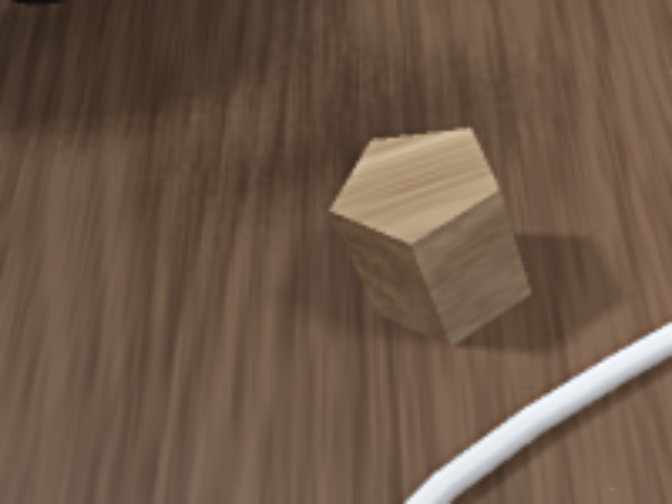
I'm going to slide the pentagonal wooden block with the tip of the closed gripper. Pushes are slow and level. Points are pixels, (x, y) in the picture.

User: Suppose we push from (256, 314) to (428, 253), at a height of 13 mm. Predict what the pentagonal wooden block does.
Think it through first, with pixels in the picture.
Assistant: In the picture, it goes mostly right.
The center of mass is at (436, 235). Projected to the push's height, it's at (441, 248).
The push's line passes through the center of mass.
Pushing right, through the center of mass, slides it with almost no turn.
Answer: It slides along with almost no turn.
